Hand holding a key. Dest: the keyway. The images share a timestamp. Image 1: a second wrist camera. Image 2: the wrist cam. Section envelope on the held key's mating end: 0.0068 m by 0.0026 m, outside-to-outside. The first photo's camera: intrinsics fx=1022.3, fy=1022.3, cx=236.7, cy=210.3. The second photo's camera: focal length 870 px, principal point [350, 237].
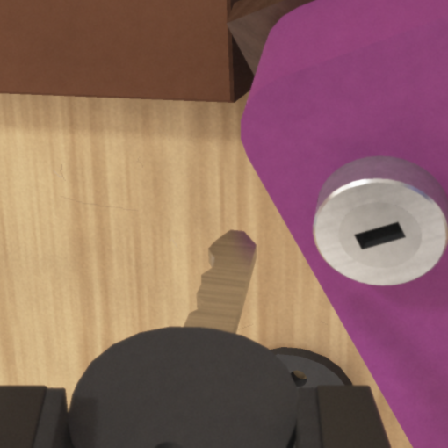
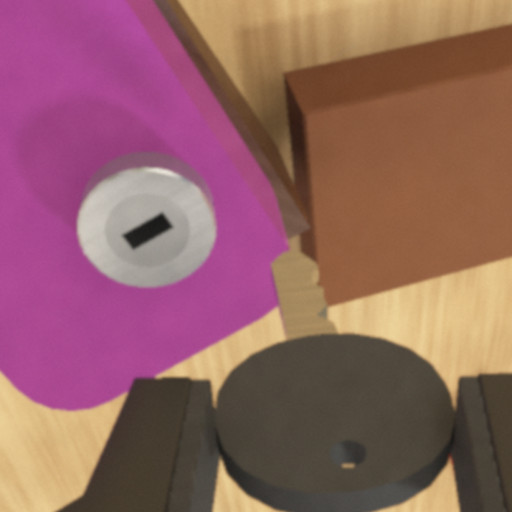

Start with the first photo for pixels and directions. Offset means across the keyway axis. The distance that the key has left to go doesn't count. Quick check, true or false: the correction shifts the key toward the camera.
False
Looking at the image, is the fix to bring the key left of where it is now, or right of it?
The fix is to bring it right.
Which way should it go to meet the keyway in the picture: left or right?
Right
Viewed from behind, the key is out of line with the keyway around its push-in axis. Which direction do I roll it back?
Counterclockwise
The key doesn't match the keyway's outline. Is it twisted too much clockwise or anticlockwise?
clockwise
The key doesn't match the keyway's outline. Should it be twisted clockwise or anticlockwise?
anticlockwise
